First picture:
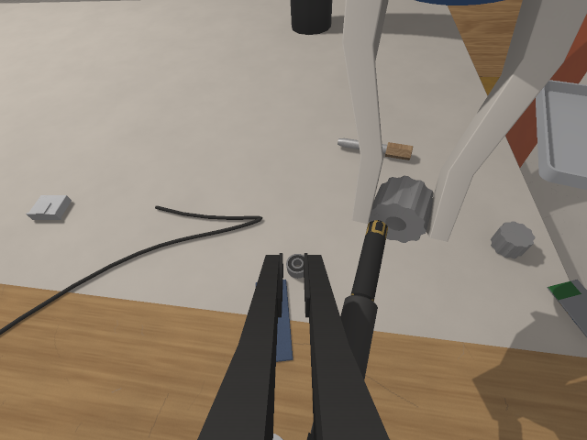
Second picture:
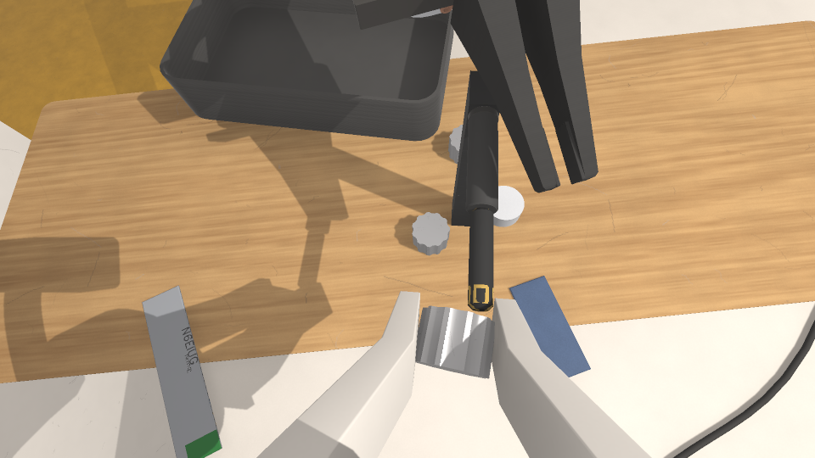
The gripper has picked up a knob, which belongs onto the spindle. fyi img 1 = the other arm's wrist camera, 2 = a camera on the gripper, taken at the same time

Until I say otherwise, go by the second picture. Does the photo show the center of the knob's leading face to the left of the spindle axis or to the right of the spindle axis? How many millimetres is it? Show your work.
Leading end at (458, 316), spindle at (480, 310)
Gap along the axis ≈ 2.5 mm
Pushed straight on, it lands at (459, 308)
Its miss has a component of 21.1 px to the left
Scale that way ≈ 3.1 px/mm
Offset = 21.1 / 3.1 = 6.8 mm
Answer: 6.8 mm left
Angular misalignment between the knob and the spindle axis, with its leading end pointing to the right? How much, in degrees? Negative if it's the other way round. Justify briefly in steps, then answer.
Leading end at (458, 316)
10 mm back along its center line: (453, 347)
If it were straight, that would be at (457, 348)
The difference has a component of 4.3 px to the left
At about 3.19 px/mm, that's 4.3 / 3.19 = 1.3 mm
Its rear end leans asin(1.3 / 10) = 7° that way, so its leading end points to the right
Answer: 7
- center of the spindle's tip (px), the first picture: (378, 224)
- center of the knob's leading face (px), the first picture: (395, 223)
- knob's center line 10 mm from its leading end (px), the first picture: (401, 207)
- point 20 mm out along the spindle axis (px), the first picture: (385, 190)
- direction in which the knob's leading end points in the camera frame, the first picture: [-0.45, 0.72, -0.53]
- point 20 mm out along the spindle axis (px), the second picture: (479, 375)
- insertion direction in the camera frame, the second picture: [0.09, -0.92, 0.38]
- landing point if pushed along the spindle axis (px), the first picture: (394, 228)
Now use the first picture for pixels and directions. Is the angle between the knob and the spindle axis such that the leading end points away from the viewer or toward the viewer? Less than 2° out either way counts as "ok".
ok
